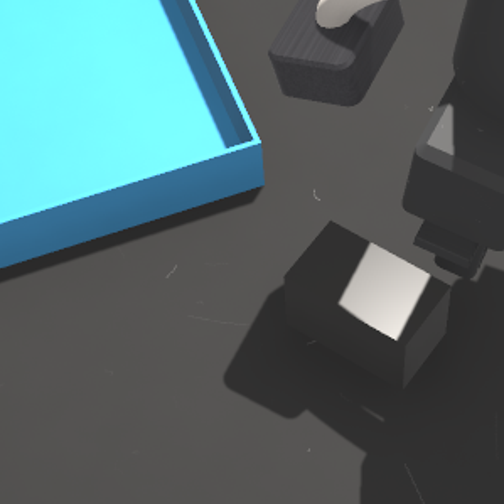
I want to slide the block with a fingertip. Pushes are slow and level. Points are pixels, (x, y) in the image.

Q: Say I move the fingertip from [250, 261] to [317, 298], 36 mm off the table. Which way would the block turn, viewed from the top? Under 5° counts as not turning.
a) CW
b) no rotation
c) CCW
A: c
